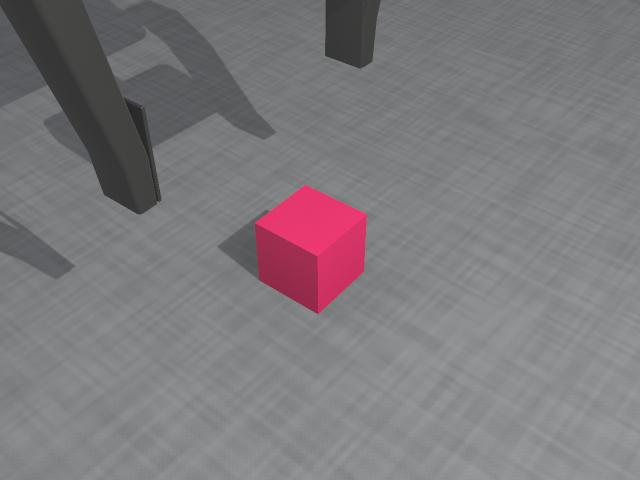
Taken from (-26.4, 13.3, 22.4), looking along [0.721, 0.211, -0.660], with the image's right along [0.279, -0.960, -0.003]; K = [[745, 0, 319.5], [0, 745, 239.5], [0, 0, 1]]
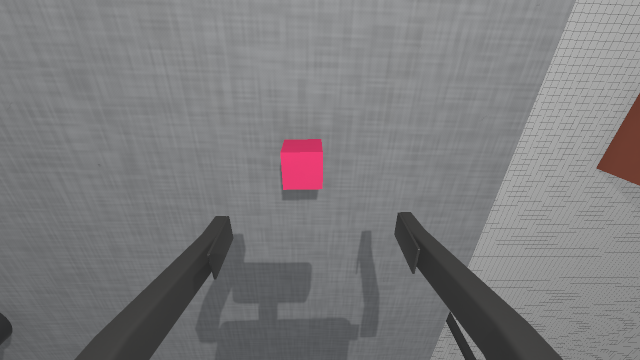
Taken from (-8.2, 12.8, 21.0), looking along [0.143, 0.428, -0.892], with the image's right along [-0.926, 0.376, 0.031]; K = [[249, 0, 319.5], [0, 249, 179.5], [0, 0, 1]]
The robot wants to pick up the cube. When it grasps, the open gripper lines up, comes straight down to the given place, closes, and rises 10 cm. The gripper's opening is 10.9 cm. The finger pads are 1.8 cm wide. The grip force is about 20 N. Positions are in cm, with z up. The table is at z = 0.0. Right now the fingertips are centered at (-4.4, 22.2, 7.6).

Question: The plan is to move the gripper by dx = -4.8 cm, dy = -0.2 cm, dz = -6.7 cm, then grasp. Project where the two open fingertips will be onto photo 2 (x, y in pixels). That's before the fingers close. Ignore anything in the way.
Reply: (300, 160) and (424, 158)

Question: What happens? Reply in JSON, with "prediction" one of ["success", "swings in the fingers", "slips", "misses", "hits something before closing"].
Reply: {"prediction": "hits something before closing"}

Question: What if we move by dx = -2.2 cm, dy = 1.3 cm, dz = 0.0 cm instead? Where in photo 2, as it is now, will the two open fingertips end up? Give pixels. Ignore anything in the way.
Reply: (270, 231) and (431, 227)

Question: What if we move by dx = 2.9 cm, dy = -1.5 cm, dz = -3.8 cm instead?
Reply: (202, 194) and (341, 192)

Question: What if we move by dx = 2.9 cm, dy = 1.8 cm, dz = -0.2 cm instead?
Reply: (210, 257) and (362, 253)

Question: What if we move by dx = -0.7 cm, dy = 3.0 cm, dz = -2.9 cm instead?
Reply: (269, 230) and (402, 227)
